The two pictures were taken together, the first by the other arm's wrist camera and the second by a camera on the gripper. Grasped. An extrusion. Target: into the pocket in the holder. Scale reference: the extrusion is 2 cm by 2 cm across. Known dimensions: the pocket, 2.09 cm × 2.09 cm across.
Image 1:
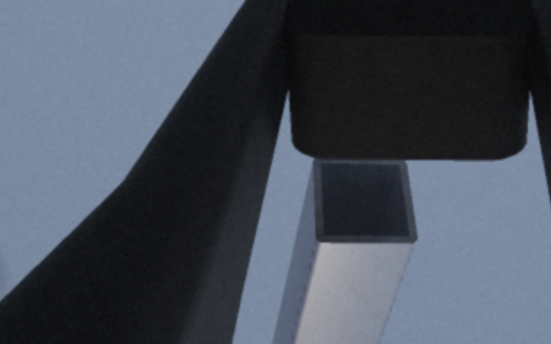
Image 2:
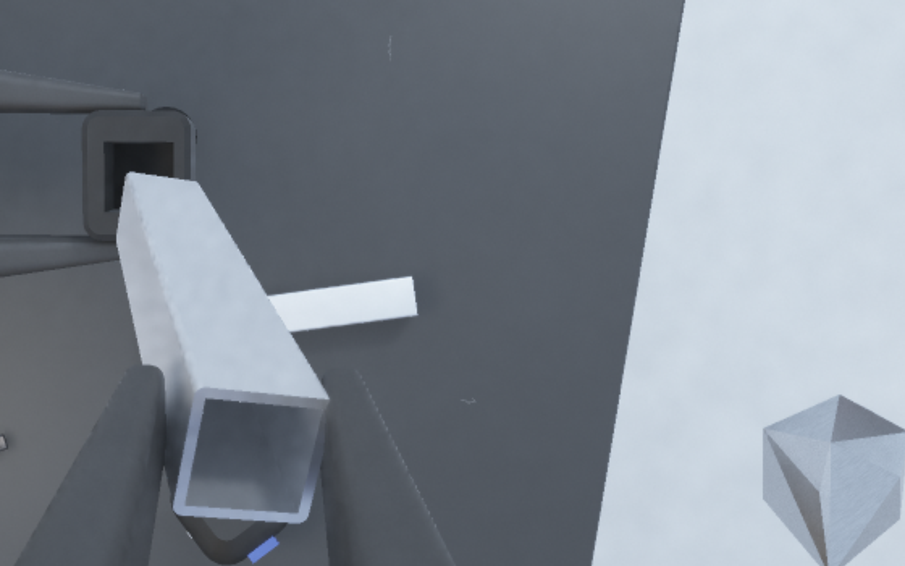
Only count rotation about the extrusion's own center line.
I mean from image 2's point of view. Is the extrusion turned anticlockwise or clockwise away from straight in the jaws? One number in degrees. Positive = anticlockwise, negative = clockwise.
-11
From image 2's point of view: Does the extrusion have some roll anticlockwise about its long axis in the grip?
No
